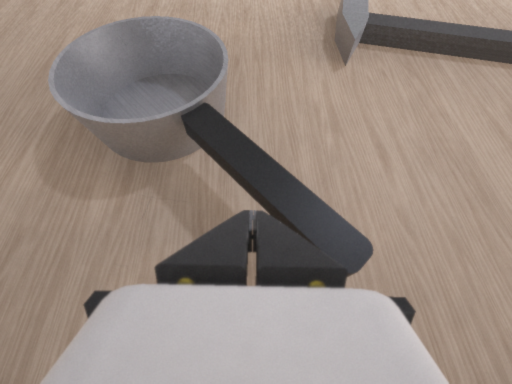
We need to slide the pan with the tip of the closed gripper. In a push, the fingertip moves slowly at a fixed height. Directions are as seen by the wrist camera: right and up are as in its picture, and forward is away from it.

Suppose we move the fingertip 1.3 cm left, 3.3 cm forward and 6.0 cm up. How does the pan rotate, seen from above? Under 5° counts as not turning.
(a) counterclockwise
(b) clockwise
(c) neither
a

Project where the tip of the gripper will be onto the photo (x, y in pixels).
(234, 127)

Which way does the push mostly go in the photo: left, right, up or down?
up

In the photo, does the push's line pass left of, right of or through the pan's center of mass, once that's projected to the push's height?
Right of it

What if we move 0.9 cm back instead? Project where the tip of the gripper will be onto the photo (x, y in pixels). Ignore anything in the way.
(252, 222)
